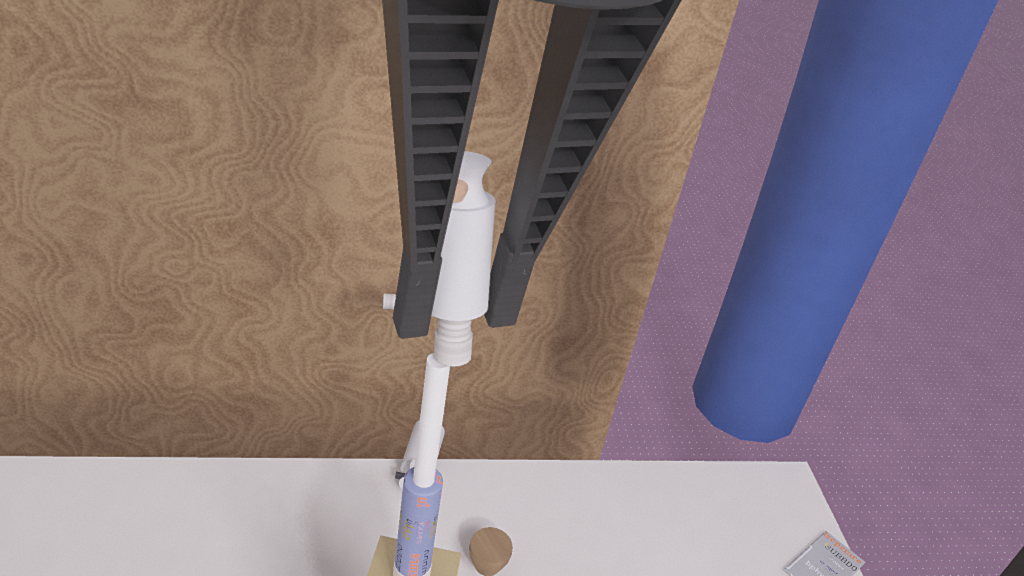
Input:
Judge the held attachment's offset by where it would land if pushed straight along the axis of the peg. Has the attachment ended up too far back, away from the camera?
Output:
Yes
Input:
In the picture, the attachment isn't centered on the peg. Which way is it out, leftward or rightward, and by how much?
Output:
Rightward, 4.0 mm
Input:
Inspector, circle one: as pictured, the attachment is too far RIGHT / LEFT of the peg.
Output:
Right
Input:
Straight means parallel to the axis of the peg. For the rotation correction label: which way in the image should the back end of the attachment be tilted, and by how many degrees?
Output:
Right, 4°
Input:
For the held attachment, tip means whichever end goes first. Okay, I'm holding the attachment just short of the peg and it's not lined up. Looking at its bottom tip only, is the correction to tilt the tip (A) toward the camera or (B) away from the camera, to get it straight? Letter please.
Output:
B
